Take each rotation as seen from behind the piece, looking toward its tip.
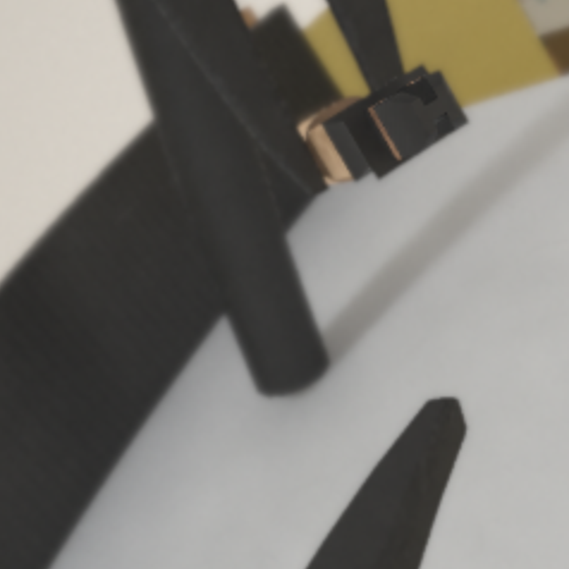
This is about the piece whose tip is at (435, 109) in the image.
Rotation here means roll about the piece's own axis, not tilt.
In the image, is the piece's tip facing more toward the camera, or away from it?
Toward
